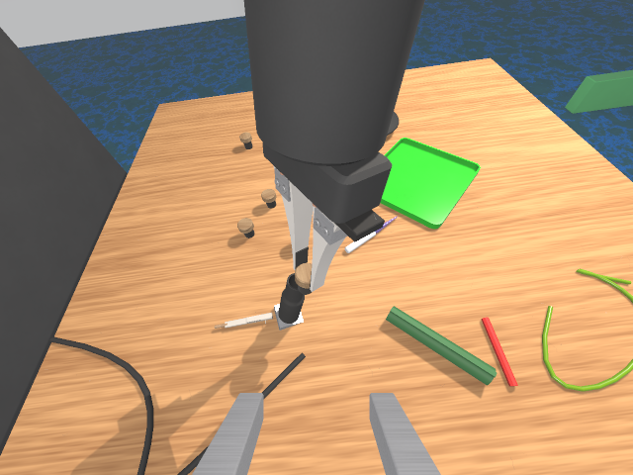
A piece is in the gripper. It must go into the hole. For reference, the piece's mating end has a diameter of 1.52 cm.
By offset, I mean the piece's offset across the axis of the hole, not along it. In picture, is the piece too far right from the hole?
Yes
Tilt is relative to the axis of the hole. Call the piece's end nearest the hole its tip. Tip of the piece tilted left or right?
Right
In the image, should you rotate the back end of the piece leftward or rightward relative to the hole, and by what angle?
Rightward, 7°
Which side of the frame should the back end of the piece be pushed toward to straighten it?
Right
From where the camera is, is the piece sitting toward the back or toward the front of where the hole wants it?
front
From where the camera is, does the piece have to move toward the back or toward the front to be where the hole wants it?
back
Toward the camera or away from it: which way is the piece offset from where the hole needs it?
Toward
